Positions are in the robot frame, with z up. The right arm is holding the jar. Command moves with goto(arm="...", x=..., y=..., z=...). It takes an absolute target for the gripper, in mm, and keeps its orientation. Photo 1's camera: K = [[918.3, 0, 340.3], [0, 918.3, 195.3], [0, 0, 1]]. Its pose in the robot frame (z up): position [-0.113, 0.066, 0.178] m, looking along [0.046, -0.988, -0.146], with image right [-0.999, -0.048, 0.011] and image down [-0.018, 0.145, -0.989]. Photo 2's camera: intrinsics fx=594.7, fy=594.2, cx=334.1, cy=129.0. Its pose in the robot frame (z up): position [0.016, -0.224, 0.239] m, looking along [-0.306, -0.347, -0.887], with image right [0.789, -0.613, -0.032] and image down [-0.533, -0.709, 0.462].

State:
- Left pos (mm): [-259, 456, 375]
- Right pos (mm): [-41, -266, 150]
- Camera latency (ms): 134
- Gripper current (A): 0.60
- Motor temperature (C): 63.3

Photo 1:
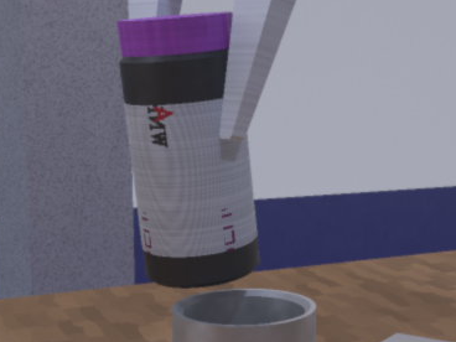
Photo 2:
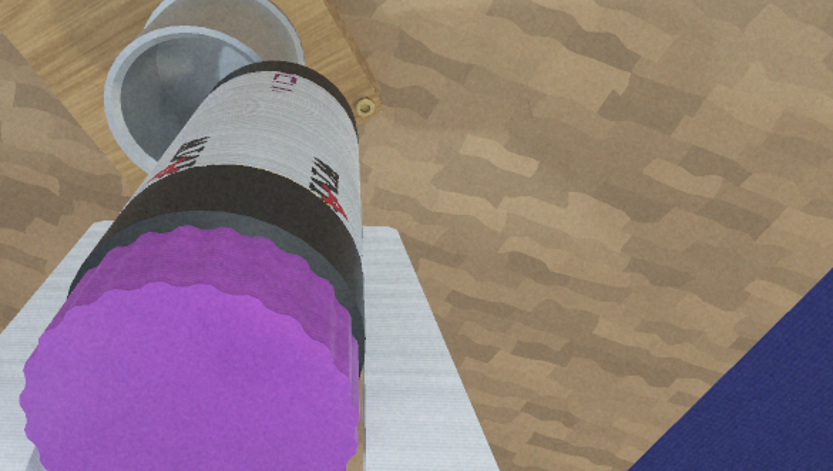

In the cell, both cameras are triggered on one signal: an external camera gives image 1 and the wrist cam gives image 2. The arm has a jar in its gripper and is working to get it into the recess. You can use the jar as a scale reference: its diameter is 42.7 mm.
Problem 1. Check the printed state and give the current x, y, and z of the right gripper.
[-41, -266, 150]

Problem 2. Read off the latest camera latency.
134 ms
